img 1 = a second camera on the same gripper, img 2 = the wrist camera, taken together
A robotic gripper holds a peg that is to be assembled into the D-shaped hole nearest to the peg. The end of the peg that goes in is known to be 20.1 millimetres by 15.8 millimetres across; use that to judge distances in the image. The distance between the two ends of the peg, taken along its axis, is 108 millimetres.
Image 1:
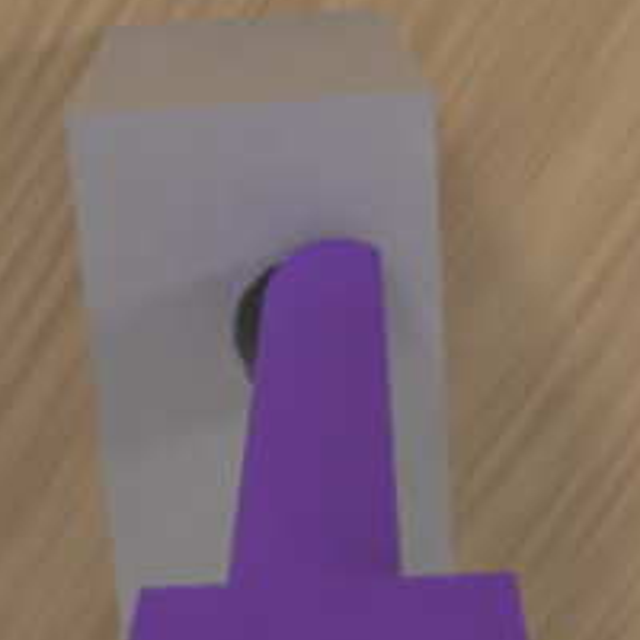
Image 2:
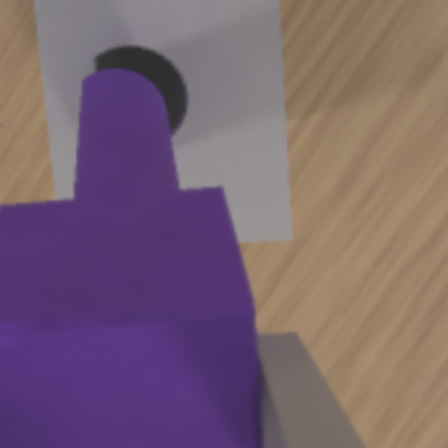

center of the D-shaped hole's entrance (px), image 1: x=314, y=332
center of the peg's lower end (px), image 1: x=339, y=309
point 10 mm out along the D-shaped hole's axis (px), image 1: x=319, y=364
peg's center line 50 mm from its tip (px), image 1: x=338, y=537
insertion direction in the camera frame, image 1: [-0.08, -0.25, 0.97]
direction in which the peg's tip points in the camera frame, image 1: [0.00, -0.30, 0.95]
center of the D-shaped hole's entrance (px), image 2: x=131, y=98
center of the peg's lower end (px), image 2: x=115, y=118
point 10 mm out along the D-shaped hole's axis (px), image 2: x=128, y=117
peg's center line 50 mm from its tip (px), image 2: x=118, y=220
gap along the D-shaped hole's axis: 1 mm
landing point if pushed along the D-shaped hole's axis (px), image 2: x=115, y=116
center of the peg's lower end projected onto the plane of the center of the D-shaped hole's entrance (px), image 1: x=339, y=306
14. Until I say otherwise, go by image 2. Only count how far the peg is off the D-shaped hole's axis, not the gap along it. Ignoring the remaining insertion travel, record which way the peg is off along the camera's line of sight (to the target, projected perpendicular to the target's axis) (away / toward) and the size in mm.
Away, 4 mm
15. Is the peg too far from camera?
Yes
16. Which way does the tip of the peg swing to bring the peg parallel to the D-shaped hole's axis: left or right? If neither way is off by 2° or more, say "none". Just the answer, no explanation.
right
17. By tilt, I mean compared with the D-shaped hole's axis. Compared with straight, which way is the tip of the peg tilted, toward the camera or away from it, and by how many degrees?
Away from the camera, 4°
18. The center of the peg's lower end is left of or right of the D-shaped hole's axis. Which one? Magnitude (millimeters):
left, 2 mm
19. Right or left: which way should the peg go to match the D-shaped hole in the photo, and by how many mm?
Right, 2 mm
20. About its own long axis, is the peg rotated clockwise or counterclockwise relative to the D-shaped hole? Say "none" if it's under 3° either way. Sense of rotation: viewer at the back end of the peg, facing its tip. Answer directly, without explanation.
none
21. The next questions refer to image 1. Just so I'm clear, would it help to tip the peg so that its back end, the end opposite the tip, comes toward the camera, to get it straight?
Yes
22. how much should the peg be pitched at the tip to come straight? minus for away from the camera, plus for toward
-2°
